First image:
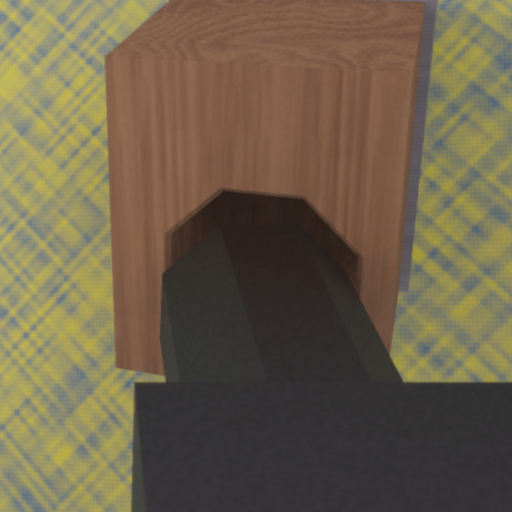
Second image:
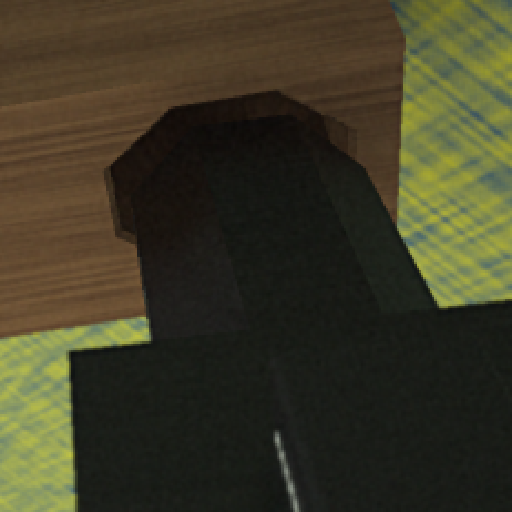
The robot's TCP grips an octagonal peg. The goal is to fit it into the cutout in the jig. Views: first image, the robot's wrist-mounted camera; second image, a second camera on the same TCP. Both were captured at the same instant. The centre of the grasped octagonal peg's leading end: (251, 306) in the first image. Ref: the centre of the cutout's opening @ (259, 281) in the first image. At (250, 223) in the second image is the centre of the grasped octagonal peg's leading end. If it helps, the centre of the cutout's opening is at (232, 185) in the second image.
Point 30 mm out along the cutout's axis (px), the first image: (225, 367)
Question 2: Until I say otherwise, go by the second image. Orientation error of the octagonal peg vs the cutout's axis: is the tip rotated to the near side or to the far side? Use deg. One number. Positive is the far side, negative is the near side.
20
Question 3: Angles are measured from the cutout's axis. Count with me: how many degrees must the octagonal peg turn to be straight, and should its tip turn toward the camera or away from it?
20 degrees, toward the camera.
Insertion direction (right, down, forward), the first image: [0.34, -0.38, 0.86]
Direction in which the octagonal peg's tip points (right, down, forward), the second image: [0.00, -0.38, 0.92]
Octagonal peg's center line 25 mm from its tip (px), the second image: (282, 323)
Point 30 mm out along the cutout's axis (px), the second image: (274, 355)
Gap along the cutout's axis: 8 mm
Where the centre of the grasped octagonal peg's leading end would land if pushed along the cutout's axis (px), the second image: (240, 183)
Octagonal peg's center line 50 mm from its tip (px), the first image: (311, 493)
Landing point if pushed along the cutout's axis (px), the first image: (259, 286)
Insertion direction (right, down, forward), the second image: [-0.07, -0.67, 0.74]
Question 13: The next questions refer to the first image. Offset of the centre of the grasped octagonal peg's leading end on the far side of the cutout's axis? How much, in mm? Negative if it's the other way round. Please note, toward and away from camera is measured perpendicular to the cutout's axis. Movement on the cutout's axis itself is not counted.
1
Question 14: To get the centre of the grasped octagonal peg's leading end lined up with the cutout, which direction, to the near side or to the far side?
Near side
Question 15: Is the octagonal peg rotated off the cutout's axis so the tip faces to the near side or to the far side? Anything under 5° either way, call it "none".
Far side
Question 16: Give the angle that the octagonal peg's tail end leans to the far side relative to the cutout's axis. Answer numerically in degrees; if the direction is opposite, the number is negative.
-6
